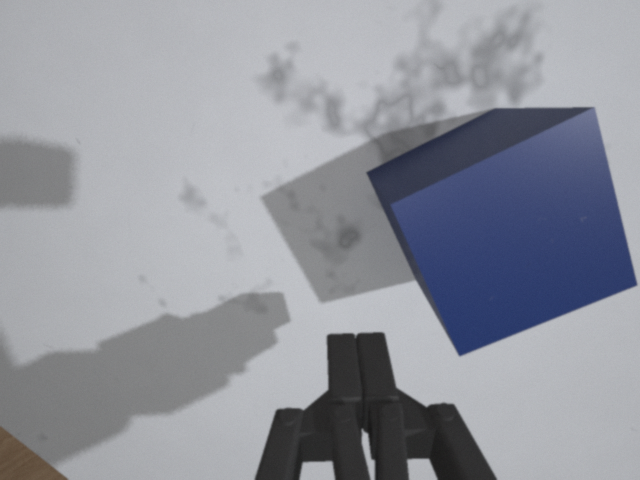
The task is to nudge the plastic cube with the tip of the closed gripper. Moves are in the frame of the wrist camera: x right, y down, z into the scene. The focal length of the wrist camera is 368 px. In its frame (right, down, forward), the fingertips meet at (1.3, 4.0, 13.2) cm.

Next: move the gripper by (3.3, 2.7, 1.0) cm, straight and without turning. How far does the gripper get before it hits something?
All the way
